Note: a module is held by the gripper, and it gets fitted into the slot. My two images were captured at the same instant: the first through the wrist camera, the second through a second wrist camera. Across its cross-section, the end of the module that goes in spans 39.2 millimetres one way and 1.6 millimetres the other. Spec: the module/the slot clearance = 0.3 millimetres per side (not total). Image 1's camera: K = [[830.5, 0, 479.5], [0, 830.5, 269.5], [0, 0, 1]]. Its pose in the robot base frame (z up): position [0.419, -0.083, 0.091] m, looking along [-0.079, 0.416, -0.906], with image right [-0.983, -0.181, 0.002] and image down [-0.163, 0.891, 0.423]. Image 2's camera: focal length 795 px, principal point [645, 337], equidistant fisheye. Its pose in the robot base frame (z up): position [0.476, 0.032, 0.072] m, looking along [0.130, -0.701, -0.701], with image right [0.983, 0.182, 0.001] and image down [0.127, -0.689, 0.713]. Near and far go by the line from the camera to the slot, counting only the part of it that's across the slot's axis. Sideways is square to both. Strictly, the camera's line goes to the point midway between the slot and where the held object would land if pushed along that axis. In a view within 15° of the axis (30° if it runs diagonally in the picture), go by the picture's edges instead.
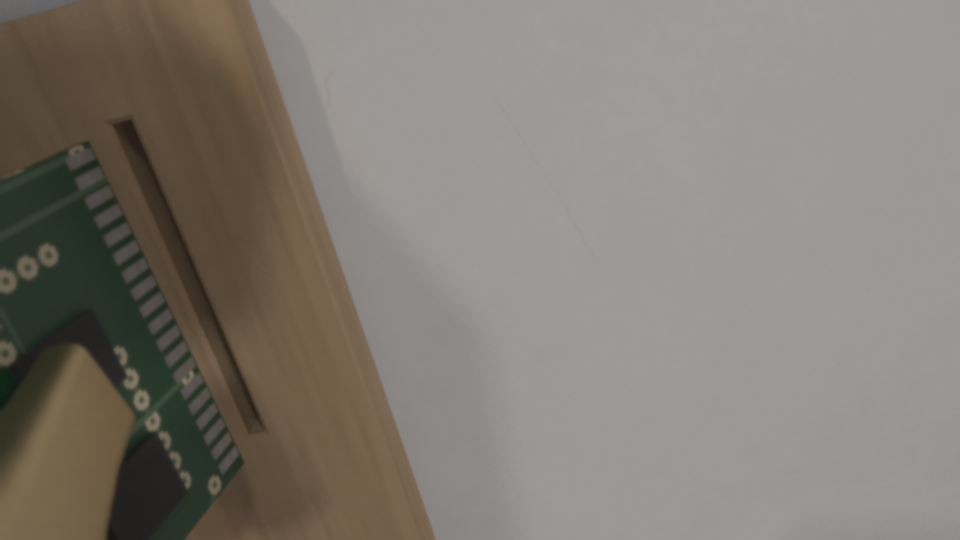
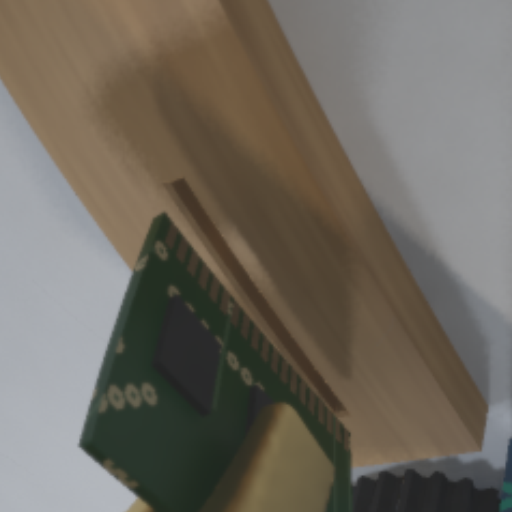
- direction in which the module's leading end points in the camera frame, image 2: [-0.27, -0.66, 0.71]
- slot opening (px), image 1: [194, 293]
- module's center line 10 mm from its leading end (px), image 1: [107, 366]
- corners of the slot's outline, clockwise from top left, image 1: [109, 125], [129, 120], [264, 434], [248, 438]
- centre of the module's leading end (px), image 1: [168, 315]

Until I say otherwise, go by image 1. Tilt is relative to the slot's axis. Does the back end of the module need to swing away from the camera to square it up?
No

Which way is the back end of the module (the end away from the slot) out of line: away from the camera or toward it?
Away from the camera

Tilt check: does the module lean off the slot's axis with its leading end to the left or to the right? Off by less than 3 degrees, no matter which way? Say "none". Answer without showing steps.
right

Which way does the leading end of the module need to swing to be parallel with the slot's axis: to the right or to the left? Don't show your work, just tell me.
left
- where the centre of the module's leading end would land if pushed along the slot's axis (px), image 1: [182, 295]
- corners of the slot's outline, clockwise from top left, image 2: [167, 185], [181, 180], [346, 413], [333, 415]
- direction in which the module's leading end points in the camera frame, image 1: [0.26, -0.45, 0.85]
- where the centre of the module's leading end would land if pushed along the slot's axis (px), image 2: [271, 309]

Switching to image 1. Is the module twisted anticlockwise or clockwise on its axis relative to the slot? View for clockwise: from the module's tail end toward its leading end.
anticlockwise
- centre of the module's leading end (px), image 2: [259, 336]
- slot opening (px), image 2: [262, 311]
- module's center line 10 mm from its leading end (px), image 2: [251, 398]

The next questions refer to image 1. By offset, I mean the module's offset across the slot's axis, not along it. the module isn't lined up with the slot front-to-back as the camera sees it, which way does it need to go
forward, toward the camera

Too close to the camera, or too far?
Too far.

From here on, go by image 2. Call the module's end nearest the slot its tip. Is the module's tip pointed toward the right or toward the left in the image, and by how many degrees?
Toward the left, 11°

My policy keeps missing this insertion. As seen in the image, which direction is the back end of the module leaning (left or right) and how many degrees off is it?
Right, 11 degrees
